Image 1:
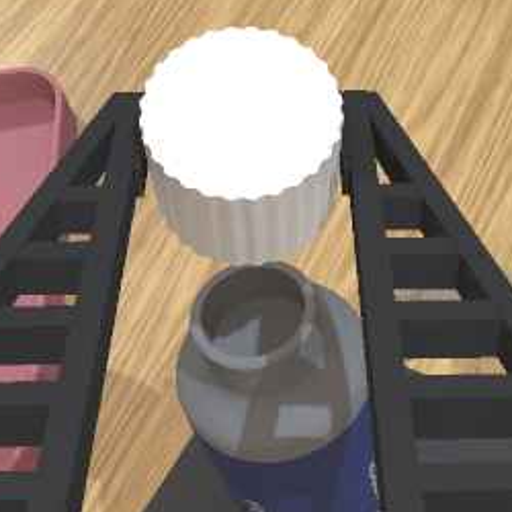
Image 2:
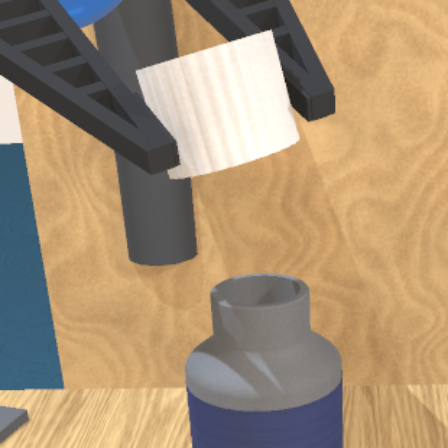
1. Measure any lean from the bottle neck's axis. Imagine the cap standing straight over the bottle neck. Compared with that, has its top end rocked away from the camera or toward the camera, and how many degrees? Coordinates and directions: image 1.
Toward the camera, 13.0 degrees.

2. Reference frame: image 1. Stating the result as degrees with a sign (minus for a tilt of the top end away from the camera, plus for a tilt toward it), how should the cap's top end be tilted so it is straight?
-13.0°

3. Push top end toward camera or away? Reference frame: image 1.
away

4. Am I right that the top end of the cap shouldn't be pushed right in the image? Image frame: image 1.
Yes

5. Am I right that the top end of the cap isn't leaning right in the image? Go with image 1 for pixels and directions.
No

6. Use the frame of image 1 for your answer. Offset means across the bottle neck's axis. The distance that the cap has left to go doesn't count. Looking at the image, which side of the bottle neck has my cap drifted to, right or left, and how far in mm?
Right, 6.0 mm

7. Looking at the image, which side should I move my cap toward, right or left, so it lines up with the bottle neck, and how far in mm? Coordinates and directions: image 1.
Left, 6.0 mm

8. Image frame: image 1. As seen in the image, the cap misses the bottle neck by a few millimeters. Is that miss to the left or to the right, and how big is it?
To the right, 6.0 mm

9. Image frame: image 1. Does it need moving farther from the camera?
No.

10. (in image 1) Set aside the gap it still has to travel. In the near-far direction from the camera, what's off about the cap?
It's too far from the camera.
